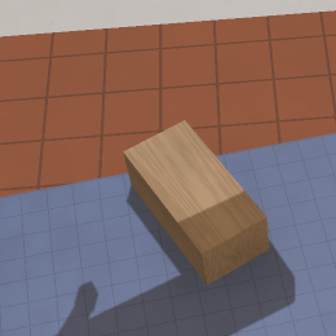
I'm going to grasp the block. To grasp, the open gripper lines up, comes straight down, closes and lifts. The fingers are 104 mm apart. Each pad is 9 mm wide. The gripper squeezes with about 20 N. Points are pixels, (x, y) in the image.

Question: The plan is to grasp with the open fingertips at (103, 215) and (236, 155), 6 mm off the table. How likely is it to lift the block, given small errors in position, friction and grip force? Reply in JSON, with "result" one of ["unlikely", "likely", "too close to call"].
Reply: {"result": "likely"}
